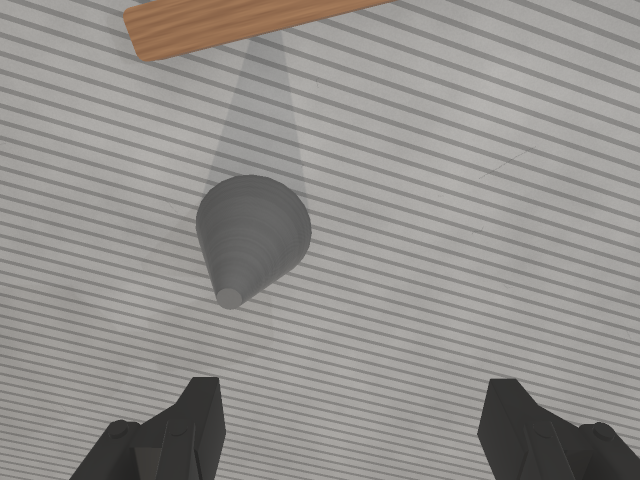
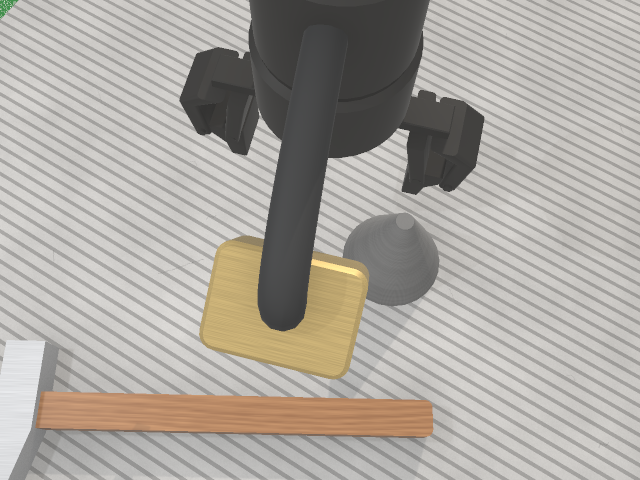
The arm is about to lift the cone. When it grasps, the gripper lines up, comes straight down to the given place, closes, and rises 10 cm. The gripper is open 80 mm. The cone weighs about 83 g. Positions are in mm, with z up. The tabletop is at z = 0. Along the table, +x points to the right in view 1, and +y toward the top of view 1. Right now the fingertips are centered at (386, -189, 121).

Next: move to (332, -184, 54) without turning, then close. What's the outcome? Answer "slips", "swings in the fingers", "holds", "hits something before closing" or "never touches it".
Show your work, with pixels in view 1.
Open fingertips: (134, 279) and (312, 280)
Their height above the table: 54 mm
Way in: clear.
The fingers overlap it by 16 mm from their tips.
Width at the pads: 22 mm
Once gripped, the pads press on it about 20° from head-on.
Weight: about 83 g
Center of mass: (248, 246), 0 mm horizontally from the middle of where it's gripped
The pads can hold that.
Answer: holds

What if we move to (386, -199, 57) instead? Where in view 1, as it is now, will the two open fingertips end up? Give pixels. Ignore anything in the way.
(254, 312) and (430, 313)

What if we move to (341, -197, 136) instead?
(55, 469) and (338, 470)
